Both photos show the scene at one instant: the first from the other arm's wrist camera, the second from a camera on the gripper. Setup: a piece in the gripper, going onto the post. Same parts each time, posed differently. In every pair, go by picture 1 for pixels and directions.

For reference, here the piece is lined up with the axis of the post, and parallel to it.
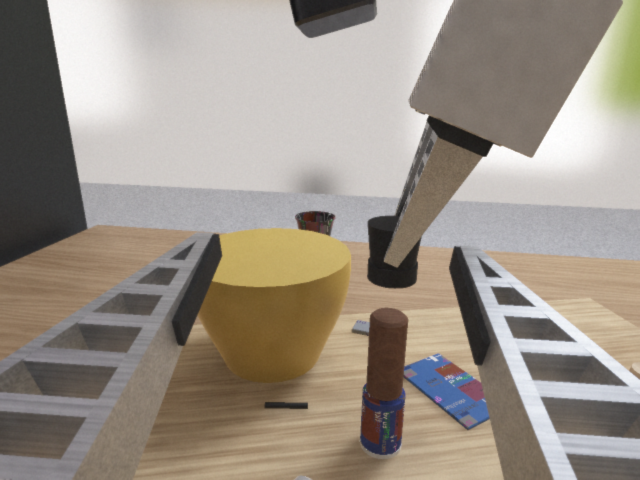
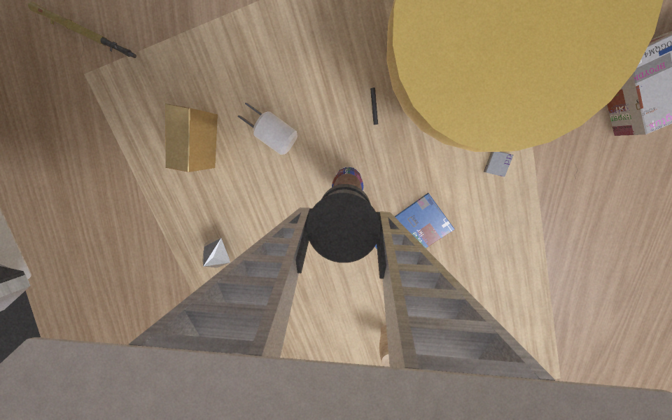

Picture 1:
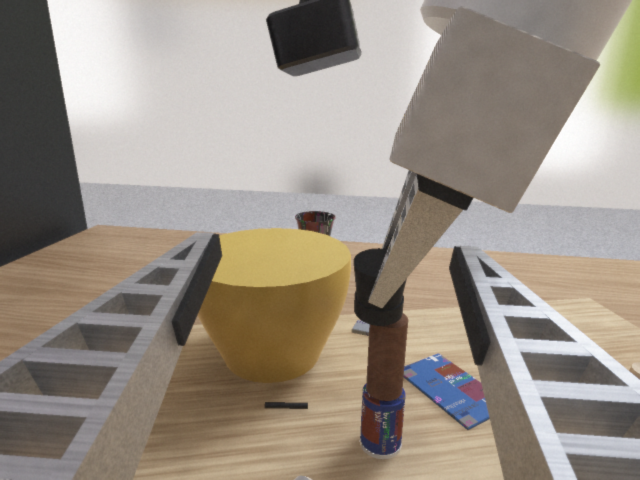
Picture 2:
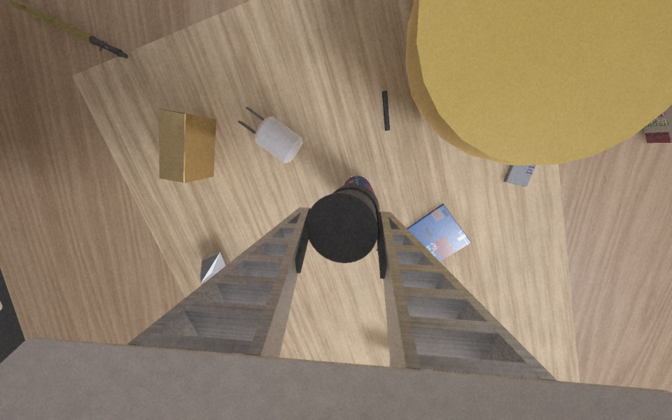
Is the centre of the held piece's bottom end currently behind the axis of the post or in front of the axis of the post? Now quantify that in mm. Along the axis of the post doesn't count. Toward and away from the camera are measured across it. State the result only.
3.9 mm in front
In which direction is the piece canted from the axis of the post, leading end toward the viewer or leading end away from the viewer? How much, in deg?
10° away
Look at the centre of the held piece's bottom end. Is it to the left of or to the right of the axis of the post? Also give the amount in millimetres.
6.2 mm left
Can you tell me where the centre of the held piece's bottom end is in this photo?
(378, 310)
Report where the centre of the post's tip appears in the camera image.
(389, 315)
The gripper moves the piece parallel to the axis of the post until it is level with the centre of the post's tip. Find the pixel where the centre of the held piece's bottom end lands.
(377, 317)
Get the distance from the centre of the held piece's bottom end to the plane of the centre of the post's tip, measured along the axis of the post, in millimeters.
4.3

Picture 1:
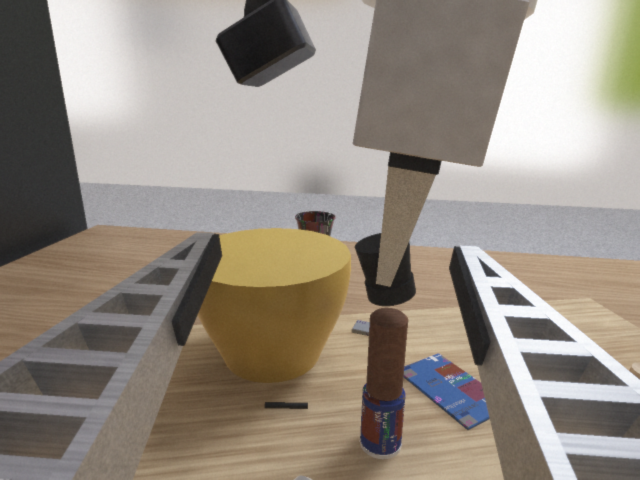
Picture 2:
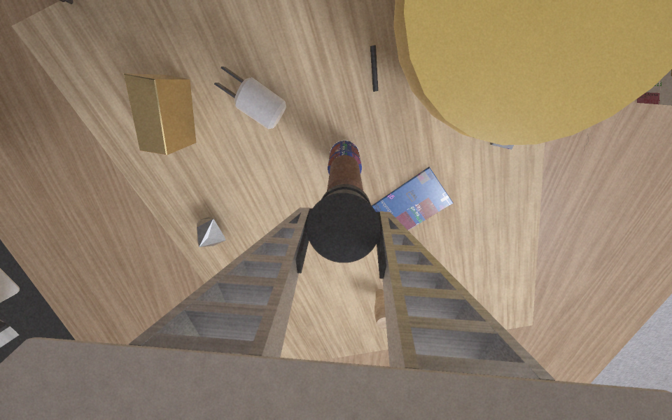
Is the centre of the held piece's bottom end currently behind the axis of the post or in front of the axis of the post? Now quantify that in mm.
0.0 mm
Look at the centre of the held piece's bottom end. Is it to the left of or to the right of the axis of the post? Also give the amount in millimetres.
0.7 mm right
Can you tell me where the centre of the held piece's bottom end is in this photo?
(391, 294)
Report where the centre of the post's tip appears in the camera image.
(389, 315)
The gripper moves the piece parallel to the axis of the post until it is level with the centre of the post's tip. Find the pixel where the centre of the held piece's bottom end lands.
(390, 315)
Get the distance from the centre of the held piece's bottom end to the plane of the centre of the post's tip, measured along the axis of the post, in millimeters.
13.1

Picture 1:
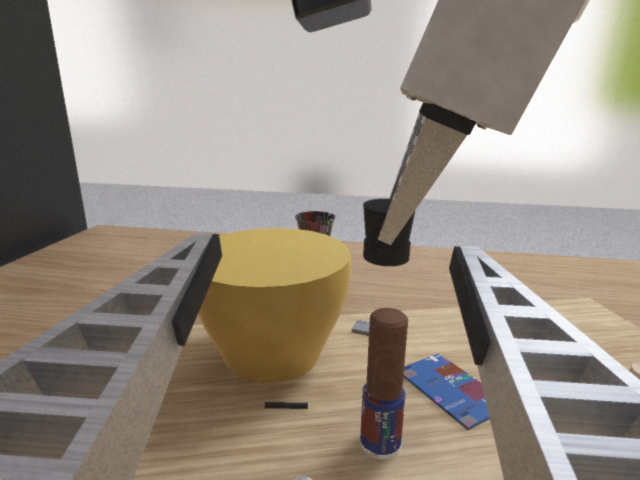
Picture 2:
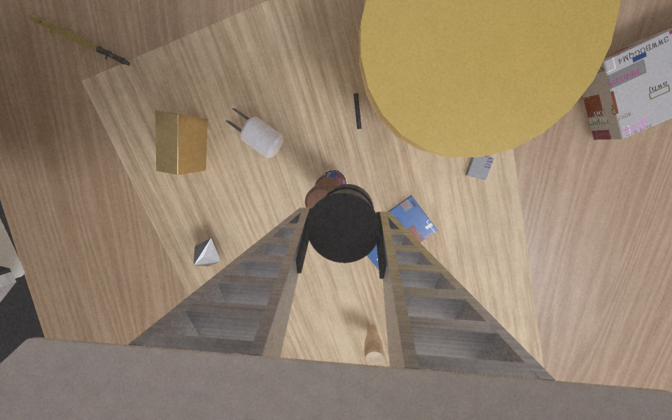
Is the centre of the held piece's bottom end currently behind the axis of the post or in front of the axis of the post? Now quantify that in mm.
17.7 mm behind
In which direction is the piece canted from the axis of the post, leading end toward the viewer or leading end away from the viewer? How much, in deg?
2° away
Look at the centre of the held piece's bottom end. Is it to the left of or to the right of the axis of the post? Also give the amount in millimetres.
3.9 mm left
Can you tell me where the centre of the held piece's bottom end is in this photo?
(386, 257)
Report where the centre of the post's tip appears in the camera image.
(389, 315)
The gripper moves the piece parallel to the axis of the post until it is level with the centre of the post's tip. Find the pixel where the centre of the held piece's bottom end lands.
(383, 300)
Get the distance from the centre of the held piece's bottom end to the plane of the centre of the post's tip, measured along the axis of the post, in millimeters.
27.8

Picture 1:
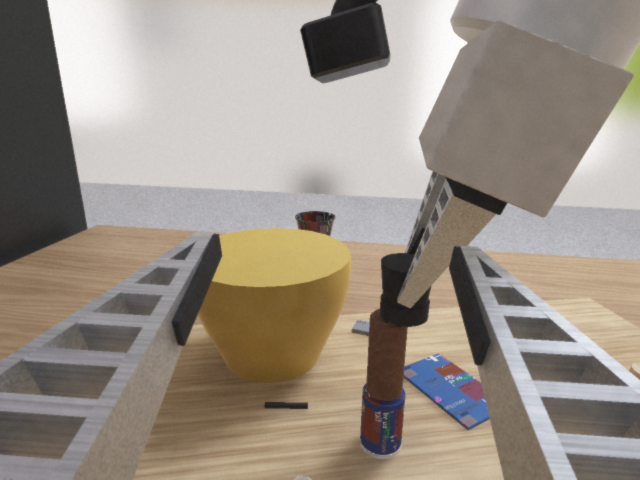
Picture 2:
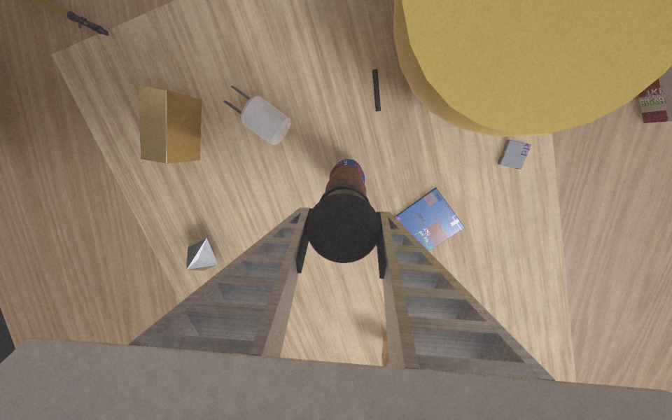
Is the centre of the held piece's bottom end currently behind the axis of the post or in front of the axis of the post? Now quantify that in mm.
0.2 mm in front
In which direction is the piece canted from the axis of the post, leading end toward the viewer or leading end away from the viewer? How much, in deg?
1° toward
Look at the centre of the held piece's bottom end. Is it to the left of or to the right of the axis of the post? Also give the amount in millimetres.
7.9 mm right
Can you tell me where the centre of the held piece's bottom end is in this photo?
(403, 314)
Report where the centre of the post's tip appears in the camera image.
(389, 315)
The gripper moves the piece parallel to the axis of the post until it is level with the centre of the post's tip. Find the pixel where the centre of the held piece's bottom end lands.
(403, 316)
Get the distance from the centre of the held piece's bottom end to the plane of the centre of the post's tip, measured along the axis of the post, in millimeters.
1.2
